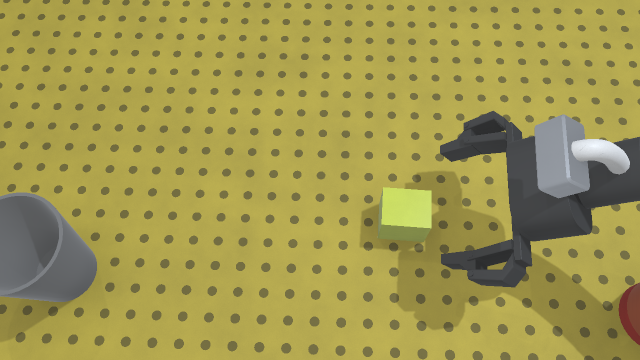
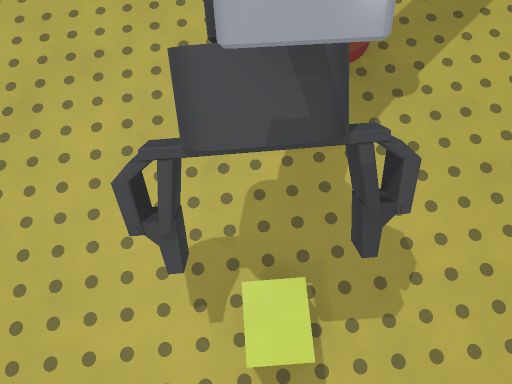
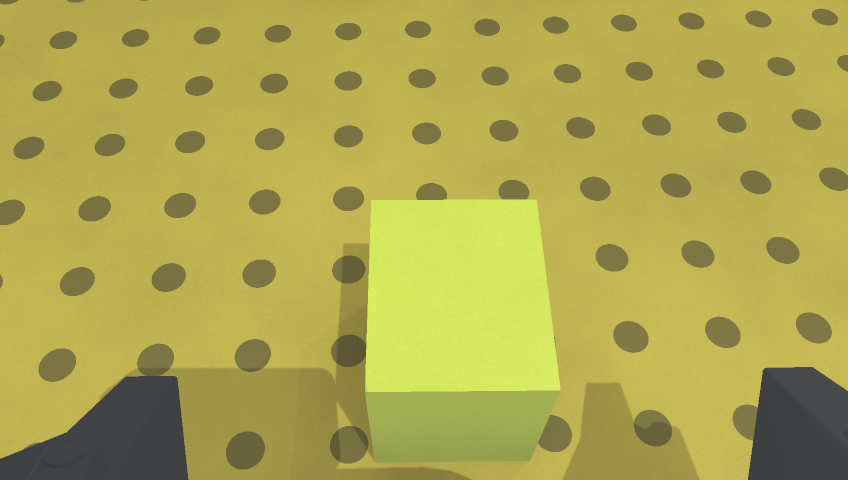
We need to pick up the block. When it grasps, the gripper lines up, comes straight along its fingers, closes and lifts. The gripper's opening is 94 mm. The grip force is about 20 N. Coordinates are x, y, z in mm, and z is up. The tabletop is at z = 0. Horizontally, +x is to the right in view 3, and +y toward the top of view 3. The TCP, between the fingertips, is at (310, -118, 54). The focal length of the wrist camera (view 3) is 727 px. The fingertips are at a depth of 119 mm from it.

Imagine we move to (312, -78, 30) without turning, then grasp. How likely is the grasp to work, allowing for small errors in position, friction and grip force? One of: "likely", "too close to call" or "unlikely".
likely
